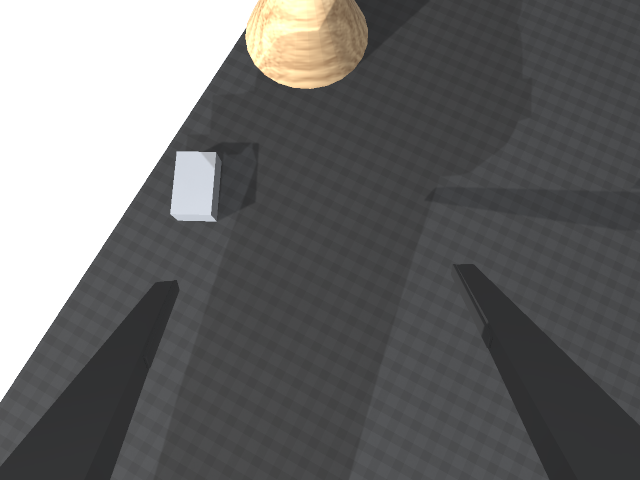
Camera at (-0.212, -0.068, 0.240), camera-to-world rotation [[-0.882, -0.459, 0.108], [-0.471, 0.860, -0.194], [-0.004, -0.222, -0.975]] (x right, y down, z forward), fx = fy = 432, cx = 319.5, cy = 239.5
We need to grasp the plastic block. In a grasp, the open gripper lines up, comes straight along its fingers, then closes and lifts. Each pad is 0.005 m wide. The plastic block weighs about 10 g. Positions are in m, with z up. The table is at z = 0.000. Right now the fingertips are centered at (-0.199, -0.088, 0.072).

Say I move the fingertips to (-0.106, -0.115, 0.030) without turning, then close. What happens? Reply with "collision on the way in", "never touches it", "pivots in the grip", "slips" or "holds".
never touches it

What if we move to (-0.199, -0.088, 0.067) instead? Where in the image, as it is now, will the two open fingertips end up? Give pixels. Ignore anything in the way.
(182, 286) and (447, 271)

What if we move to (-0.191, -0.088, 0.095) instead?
(138, 266) and (450, 248)

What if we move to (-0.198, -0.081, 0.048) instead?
(186, 302) and (428, 288)
